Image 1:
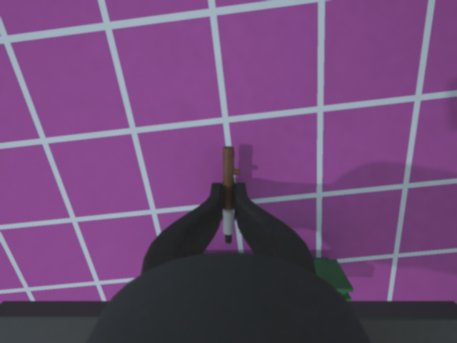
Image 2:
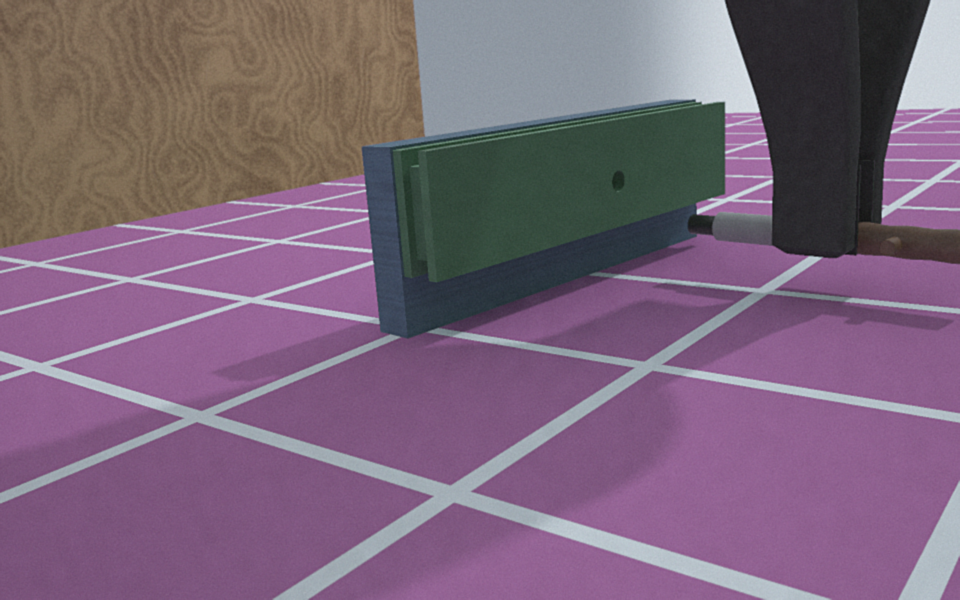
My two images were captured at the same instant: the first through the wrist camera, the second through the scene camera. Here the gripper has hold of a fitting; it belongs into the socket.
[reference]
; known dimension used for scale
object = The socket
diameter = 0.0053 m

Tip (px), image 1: (228, 241)
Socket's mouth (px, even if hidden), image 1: (245, 270)
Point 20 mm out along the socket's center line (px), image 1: (246, 245)
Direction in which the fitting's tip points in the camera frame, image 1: [0.00, 0.94, 0.35]
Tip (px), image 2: (692, 223)
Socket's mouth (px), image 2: (618, 181)
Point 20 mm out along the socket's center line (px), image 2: (689, 184)
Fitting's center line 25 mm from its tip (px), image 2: (788, 232)
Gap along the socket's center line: 14 mm
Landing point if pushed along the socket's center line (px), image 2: (644, 219)
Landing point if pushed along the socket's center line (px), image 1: (228, 258)

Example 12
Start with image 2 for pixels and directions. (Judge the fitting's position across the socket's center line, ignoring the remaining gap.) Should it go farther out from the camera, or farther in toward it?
Farther in toward the camera, 13 mm.
